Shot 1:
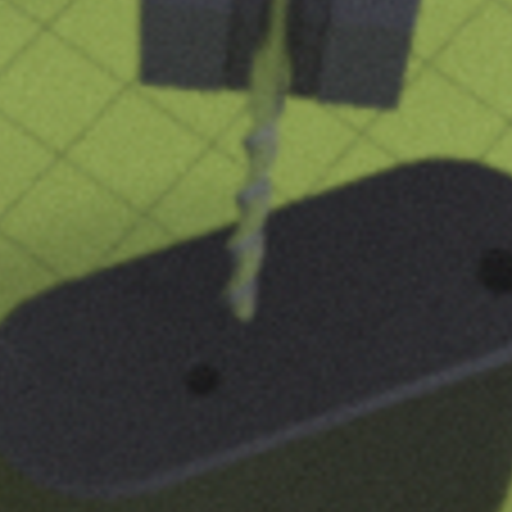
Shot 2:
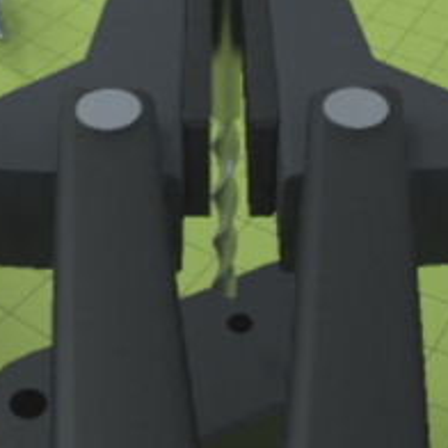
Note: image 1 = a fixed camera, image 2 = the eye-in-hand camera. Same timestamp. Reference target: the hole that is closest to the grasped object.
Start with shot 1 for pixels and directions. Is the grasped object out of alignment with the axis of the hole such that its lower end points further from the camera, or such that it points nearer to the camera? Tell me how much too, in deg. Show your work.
Lower end at (236, 307)
30 mm back along its center line: (265, 103)
If it were straight, that would be at (265, 103)
The difference has a component of 0.0 px nearer to the camera
At about 10.92 px/mm, that's 0.0 / 10.92 = 0.0 mm
Its rear end leans asin(0.0 / 30) = 0° that way
Answer: 0 degrees
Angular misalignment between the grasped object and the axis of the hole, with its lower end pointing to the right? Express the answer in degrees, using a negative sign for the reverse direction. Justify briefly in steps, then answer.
Lower end at (236, 307)
30 mm back along its center line: (265, 103)
If it were straight, that would be at (265, 103)
The difference has a component of 0.0 px to the left
At about 12.85 px/mm, that's 0.0 / 12.85 = 0.0 mm
Its rear end leans asin(0.0 / 30) = 0° that way
Answer: 0
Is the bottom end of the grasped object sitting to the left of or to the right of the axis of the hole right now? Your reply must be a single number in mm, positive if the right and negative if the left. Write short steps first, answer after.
Lower end at (236, 307), hole at (201, 378)
Gap along the axis ≈ 9.1 mm
Pushed straight in, it lands at (228, 361)
Its miss has a component of 24.3 px to the right
Scale that way ≈ 11.34 px/mm
Offset = 24.3 / 11.34 = 2.1 mm
Answer: +2.1
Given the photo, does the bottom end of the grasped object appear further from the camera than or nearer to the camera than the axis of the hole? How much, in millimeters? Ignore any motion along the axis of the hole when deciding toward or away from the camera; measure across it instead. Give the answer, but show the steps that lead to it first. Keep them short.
Shot 1: lower end at (236, 307), hole at (201, 378)
Shot 2: lower end at (223, 291), hole at (240, 322)
Let g be the gap along the axis, d the offset away from shot 1's camera, and s the offset to the right in shot 1
s ≈ 2.1 mm
In shot 1 it looks 6.3 mm out along the axis: 0.51 g + 0.86 d - 0.01 s = 6.3
In shot 2 it looks 3.9 mm out along the axis: 0.61 g - 0.79 d - 0.01 s = 3.9
Solving: g = 9.0 mm, d = 2.0 mm
Answer: further, 2.0 mm
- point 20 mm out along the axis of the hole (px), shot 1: (217, 255)
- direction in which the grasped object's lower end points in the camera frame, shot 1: [-0.02, 0.34, 0.94]
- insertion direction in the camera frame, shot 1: [-0.02, 0.34, 0.94]
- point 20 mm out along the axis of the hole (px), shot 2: (243, 221)
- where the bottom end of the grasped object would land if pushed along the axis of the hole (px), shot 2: (223, 334)
